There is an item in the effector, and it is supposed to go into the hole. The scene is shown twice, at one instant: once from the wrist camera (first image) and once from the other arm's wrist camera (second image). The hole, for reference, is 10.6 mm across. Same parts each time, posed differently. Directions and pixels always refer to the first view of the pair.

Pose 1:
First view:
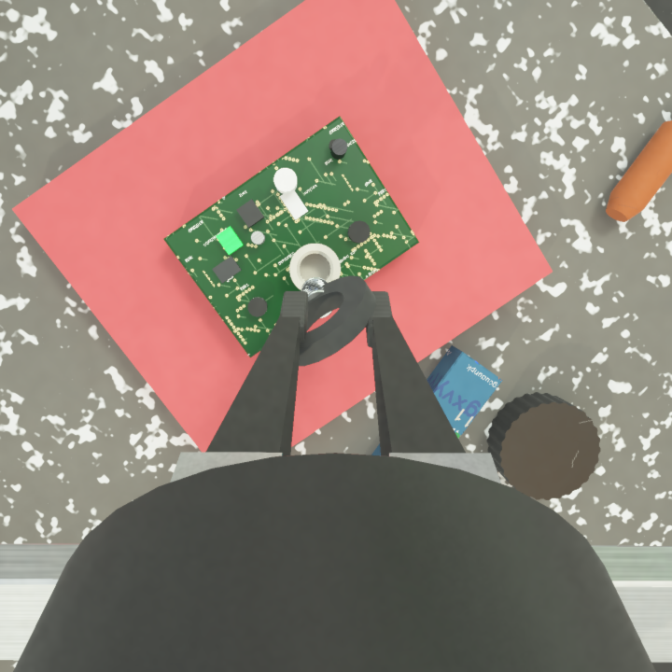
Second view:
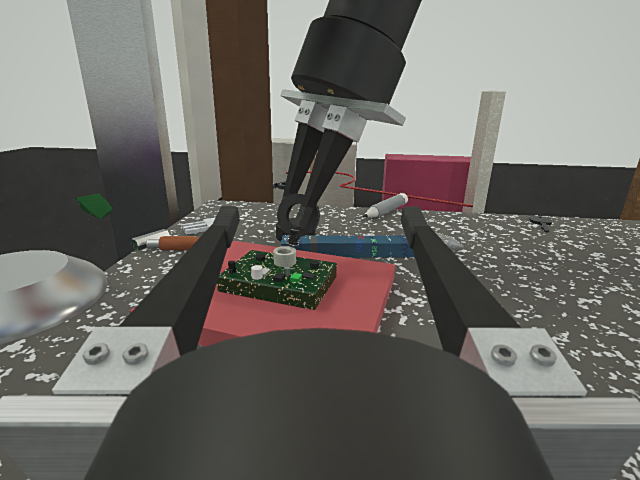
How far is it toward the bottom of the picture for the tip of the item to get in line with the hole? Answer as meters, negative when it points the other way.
-0.0070
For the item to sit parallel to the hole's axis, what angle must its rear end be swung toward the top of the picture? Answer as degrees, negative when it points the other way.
18

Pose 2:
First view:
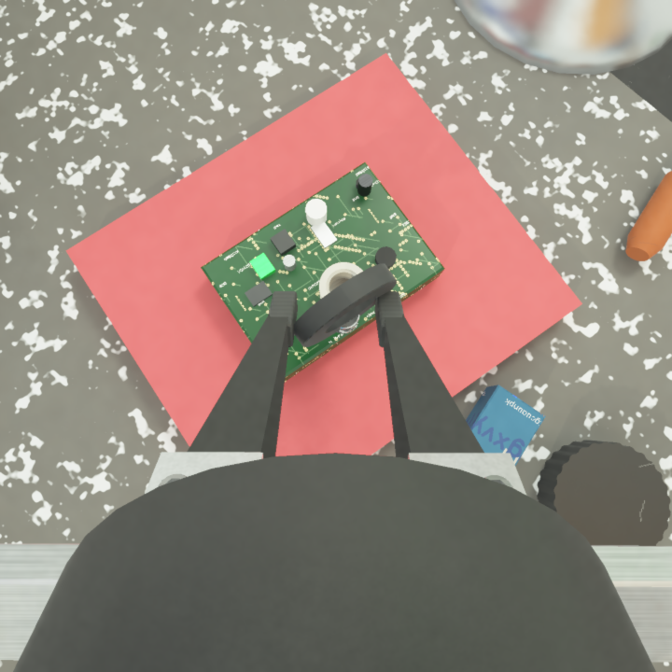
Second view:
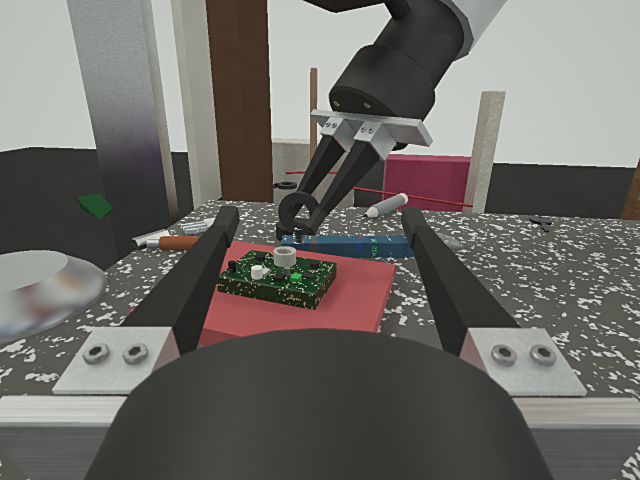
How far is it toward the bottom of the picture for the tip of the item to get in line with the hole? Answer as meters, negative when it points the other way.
-0.0127
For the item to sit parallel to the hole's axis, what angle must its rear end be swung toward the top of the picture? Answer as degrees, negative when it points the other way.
2

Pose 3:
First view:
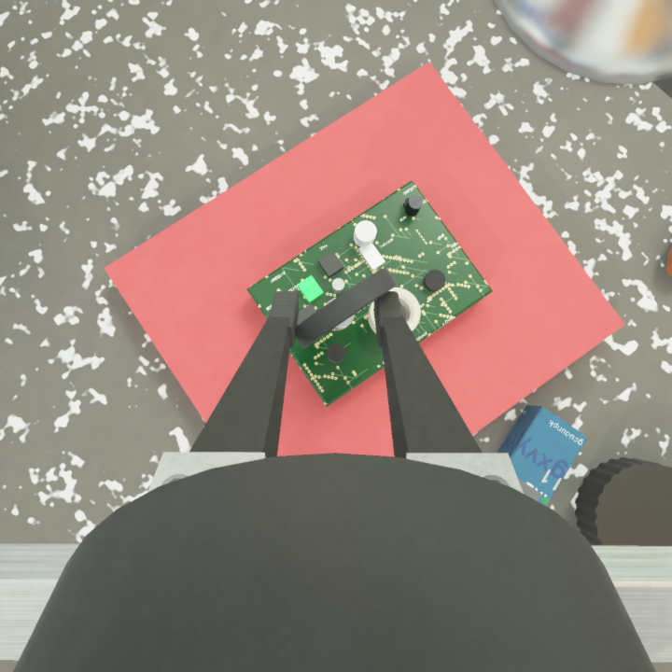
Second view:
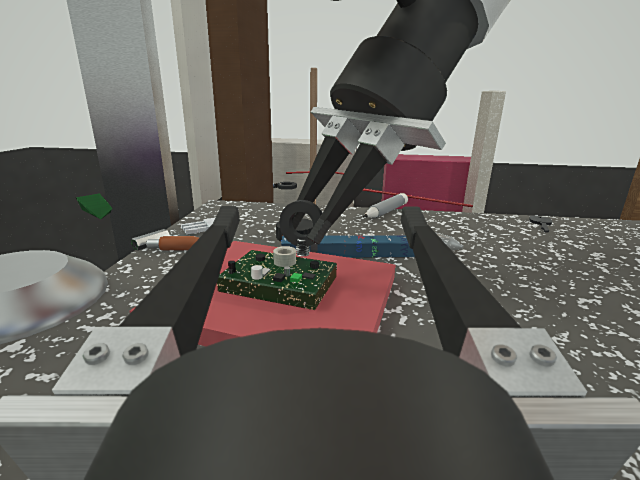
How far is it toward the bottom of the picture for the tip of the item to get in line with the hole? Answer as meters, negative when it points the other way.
-0.0023
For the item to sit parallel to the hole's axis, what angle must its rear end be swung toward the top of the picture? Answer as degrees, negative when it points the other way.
2
